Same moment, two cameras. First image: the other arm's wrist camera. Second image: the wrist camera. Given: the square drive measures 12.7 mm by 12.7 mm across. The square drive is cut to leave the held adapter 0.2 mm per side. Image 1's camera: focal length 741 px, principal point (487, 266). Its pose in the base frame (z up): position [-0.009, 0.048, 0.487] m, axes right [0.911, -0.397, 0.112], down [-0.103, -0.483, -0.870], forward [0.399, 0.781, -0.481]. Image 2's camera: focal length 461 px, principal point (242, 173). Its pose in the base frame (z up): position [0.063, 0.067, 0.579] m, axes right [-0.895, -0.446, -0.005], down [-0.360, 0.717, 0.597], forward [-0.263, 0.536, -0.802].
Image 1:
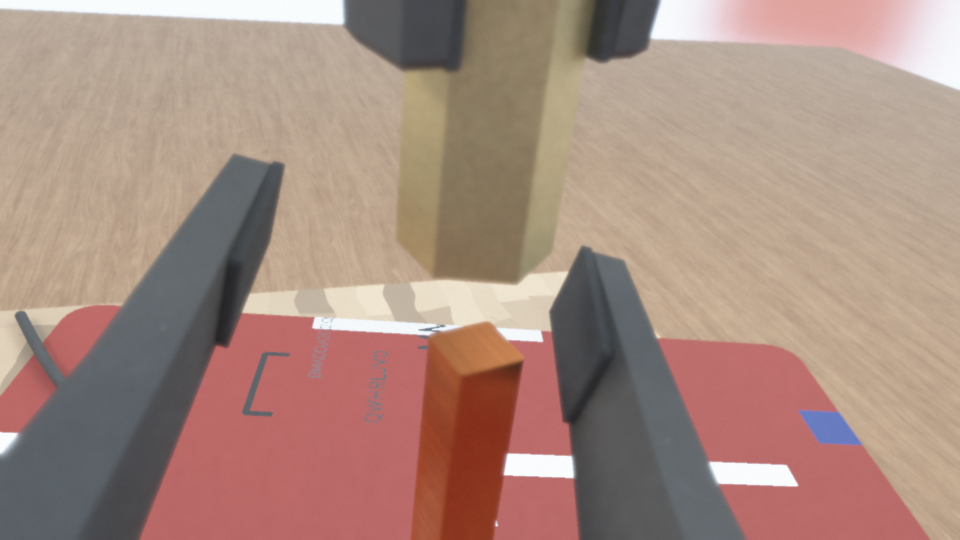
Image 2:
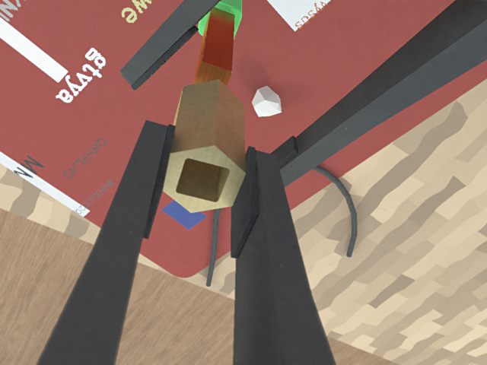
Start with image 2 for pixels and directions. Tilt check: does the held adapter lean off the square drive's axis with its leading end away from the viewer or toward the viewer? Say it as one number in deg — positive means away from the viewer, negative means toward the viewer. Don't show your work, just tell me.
+1
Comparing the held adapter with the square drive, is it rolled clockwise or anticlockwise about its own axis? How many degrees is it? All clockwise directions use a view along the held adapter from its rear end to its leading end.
anticlockwise, 2°
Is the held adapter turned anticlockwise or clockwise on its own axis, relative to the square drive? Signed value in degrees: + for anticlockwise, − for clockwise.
+2
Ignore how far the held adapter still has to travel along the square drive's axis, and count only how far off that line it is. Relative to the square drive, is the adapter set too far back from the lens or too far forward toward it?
Too far back from the lens, 3 mm.
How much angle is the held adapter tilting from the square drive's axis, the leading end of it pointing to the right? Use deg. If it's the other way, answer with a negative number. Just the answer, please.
-1
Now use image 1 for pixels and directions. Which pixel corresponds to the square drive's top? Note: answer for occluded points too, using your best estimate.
(475, 346)
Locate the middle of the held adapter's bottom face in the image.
(474, 247)
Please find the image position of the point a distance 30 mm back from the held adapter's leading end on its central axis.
(494, 64)
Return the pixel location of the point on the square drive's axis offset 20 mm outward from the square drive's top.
(488, 244)
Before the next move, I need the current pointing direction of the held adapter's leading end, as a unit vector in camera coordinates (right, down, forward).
[-0.11, 0.86, 0.50]
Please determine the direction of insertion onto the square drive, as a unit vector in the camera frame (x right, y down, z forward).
[-0.11, 0.87, 0.48]
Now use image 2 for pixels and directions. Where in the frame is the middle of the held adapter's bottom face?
(209, 109)
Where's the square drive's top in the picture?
(211, 80)
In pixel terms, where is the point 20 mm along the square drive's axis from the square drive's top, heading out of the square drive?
(208, 105)
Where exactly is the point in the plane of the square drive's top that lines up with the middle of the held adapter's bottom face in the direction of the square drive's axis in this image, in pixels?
(211, 87)
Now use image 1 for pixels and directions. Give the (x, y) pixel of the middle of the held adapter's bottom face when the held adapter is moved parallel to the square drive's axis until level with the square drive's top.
(463, 339)
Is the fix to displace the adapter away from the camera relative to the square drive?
No
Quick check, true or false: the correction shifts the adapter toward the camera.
True
